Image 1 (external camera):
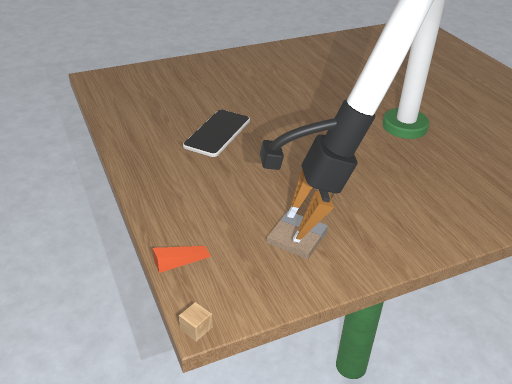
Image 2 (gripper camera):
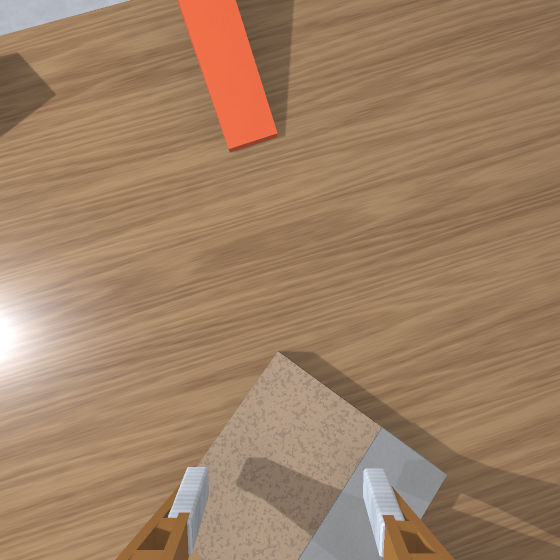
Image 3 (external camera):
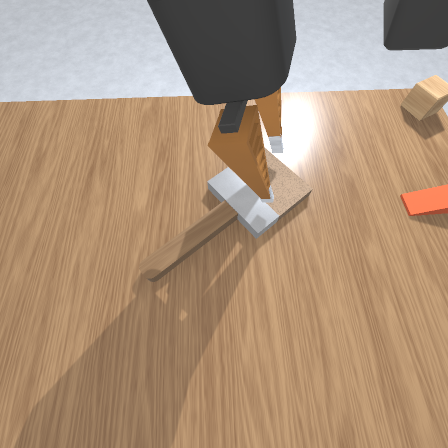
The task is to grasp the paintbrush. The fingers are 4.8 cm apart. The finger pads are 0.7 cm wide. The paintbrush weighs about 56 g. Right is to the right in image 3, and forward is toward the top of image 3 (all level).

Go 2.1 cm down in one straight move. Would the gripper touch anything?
Yes.
